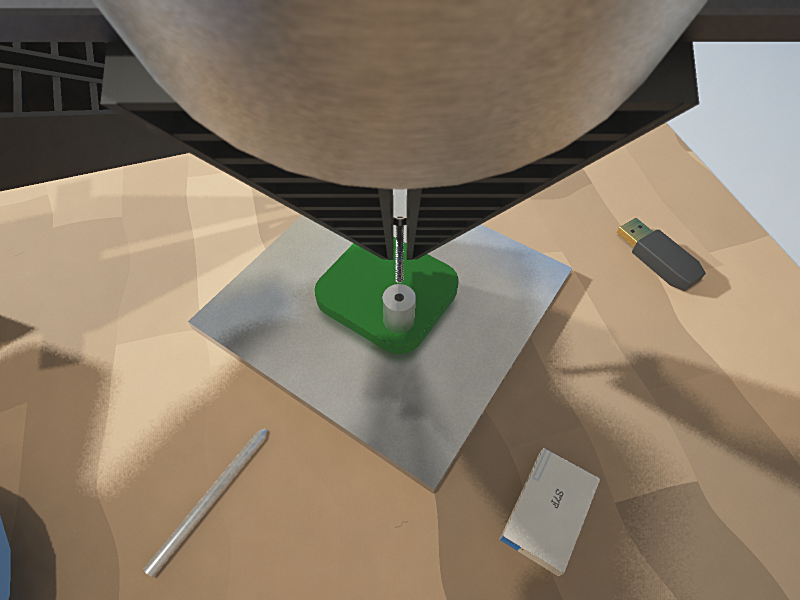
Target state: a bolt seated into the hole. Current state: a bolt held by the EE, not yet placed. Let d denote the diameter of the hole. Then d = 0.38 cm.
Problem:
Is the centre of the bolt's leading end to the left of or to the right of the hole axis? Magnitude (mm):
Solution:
0.0 mm
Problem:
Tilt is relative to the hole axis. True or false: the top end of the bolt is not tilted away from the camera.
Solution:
False
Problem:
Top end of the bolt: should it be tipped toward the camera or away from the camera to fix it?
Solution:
toward
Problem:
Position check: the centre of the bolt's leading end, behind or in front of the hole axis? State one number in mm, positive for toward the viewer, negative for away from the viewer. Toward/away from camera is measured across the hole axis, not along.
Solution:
-0.8
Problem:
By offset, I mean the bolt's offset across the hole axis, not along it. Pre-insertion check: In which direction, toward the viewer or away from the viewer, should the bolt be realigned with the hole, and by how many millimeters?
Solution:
Toward the viewer, 0.8 mm
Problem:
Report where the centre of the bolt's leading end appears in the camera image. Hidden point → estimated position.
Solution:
(399, 281)
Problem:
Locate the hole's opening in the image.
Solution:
(399, 297)
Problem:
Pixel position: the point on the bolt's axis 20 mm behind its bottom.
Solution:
(399, 229)
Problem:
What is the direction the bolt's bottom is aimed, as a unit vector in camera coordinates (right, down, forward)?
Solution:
[-0.01, 0.93, 0.38]
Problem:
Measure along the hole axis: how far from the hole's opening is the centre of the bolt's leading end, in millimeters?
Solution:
9.4 mm
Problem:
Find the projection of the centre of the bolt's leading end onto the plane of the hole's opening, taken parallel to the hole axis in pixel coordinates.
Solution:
(399, 295)
